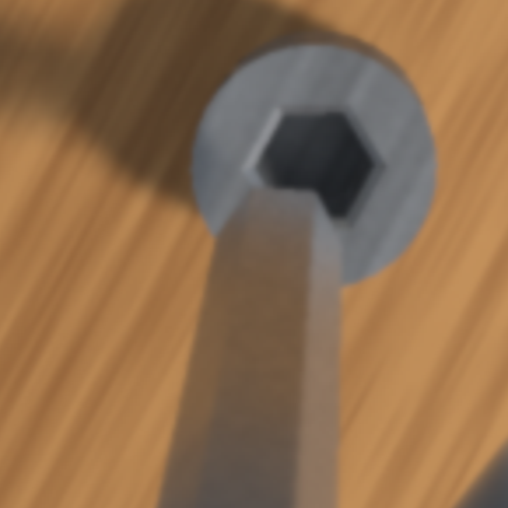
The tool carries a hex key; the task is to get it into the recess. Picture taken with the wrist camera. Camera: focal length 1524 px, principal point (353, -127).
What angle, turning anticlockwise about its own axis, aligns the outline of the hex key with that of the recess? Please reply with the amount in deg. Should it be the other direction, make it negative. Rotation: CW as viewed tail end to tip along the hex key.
+6

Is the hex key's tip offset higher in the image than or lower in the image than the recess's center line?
lower

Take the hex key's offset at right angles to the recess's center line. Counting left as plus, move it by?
-1.9 mm

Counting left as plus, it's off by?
1.9 mm

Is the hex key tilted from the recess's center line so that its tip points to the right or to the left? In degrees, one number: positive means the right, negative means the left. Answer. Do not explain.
0

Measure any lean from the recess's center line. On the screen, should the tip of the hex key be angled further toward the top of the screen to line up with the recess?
No

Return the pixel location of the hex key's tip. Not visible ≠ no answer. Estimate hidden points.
(279, 238)

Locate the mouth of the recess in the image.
(314, 167)

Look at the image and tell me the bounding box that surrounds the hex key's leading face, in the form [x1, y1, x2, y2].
[228, 191, 331, 283]

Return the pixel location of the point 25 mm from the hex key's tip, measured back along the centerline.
(251, 475)

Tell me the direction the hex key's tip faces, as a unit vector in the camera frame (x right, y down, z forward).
[0.00, -0.17, 0.99]

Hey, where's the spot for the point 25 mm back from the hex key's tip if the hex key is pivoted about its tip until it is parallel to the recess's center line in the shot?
(253, 375)

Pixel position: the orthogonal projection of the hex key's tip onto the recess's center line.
(311, 190)

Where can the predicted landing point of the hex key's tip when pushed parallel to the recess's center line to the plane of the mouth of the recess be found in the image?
(284, 211)

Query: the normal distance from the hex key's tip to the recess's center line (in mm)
3.4 mm

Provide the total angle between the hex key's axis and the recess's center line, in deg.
10°
